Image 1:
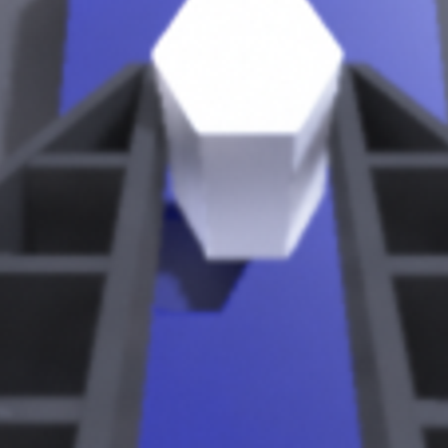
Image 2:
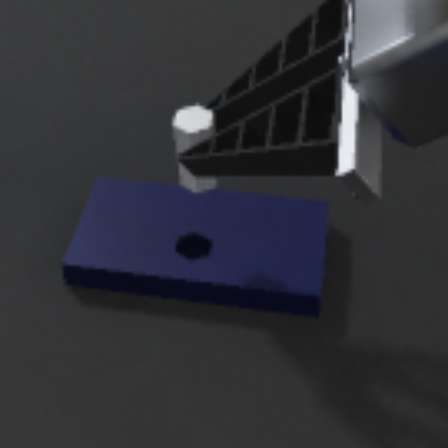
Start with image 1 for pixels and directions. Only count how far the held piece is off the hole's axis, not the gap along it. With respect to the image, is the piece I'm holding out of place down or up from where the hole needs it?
down

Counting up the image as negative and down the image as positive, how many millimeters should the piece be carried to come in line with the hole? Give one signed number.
-1.8 mm

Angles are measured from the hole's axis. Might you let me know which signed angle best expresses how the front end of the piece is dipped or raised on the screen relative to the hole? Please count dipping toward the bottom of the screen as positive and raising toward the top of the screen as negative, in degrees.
+3.9°

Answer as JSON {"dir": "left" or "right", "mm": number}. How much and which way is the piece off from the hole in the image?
{"dir": "right", "mm": 5.0}

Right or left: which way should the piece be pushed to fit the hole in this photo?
It should be pushed to the left.

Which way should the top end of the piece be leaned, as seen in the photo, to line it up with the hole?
Right

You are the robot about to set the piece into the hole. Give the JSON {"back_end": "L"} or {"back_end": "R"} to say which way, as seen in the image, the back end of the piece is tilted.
{"back_end": "L"}
